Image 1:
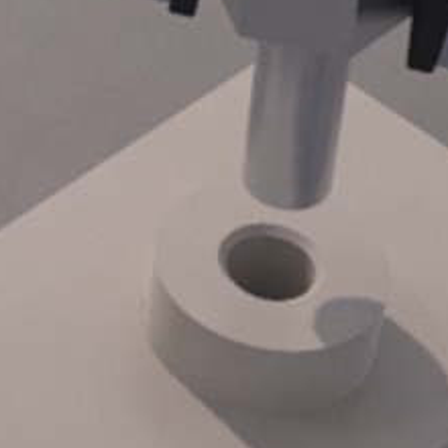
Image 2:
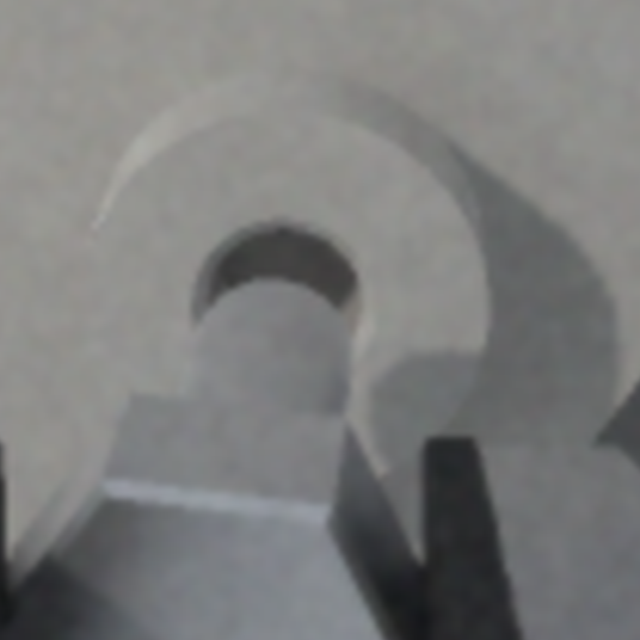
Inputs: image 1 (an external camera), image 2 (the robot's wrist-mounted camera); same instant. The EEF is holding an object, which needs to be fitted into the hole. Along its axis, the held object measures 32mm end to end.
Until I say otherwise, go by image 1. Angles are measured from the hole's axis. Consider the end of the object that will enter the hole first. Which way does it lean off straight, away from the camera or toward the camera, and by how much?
Away from the camera, 3°

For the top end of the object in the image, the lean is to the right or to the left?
left

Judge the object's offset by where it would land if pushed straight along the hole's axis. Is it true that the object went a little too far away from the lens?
Yes

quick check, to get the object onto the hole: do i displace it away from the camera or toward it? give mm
toward the camera, 1.1 mm
